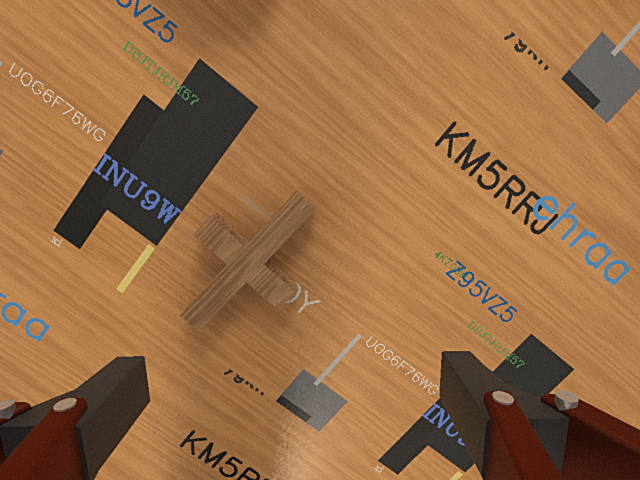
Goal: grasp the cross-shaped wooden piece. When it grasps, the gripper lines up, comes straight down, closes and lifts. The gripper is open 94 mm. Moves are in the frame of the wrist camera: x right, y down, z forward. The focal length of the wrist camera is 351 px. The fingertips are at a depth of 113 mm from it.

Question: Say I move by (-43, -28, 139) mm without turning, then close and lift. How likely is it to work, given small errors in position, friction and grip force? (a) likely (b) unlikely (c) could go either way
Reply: a
